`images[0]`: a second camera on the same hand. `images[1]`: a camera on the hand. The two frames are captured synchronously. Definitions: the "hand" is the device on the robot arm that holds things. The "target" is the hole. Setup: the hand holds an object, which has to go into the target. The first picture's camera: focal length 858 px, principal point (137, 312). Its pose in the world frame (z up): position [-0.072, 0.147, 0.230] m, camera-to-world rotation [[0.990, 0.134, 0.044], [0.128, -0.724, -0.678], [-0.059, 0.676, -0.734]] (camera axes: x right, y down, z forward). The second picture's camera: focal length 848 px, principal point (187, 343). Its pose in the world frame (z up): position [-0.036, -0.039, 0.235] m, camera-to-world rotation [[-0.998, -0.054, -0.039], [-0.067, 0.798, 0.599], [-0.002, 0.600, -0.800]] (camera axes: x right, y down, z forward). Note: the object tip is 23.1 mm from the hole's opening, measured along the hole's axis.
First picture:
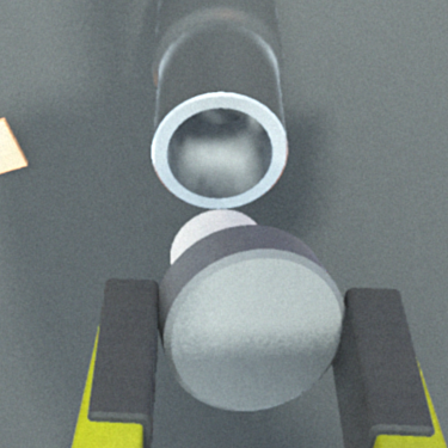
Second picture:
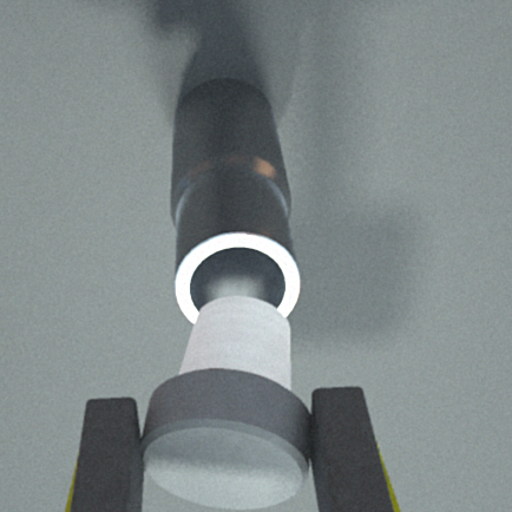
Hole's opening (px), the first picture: (219, 155)
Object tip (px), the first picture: (218, 254)
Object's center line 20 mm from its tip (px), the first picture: (242, 305)
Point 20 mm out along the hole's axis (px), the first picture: (220, 215)
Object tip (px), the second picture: (242, 327)
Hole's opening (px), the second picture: (237, 288)
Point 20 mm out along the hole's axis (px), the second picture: (242, 345)
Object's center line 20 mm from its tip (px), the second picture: (229, 418)
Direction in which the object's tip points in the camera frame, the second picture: [0.15, -0.78, 0.61]
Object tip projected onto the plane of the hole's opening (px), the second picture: (236, 262)
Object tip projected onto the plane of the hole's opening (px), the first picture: (217, 182)
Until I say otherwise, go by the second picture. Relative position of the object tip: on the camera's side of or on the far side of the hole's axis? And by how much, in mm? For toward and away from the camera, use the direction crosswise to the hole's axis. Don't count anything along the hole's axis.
6.4 mm to the camera's side
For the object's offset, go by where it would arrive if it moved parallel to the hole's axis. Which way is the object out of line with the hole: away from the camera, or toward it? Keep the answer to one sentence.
It is out of line toward the camera.
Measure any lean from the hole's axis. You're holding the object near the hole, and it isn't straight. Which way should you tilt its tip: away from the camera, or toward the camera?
away
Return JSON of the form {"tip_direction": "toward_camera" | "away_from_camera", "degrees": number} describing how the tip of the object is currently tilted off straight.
{"tip_direction": "toward_camera", "degrees": 14}
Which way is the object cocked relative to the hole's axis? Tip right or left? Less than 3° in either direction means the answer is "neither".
Right
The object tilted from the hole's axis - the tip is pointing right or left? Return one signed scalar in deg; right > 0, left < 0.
10
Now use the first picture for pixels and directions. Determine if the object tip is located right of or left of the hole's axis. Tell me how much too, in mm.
0.5 mm left
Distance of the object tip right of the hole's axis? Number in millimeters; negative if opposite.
-0.5
